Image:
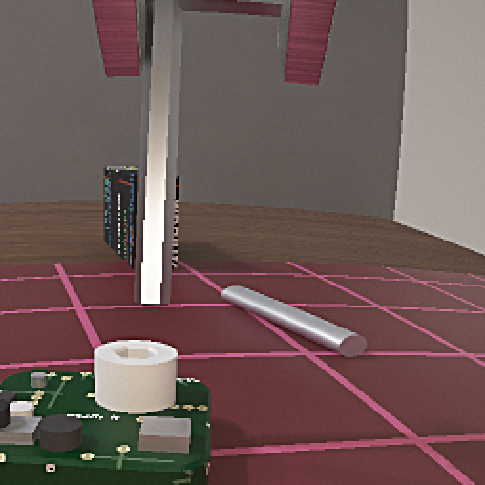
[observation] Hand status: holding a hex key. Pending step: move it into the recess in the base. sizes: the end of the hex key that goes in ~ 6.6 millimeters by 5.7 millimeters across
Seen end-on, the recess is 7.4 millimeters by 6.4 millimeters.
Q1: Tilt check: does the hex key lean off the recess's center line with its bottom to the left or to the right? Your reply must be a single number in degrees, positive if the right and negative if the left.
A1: -1
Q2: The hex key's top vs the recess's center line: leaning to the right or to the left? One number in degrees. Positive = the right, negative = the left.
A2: 1
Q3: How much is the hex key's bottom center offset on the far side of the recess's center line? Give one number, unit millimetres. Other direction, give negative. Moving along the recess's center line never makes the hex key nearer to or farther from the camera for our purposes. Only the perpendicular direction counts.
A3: 2.7
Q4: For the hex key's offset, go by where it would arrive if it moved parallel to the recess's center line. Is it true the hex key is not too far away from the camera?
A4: No
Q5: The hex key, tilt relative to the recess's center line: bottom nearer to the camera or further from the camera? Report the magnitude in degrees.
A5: 9° nearer
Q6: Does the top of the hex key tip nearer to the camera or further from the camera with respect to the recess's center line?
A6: further
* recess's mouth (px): (136, 351)
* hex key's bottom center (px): (151, 304)
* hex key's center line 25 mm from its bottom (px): (157, 166)
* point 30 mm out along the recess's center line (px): (138, 183)
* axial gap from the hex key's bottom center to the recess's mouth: 8.1 mm
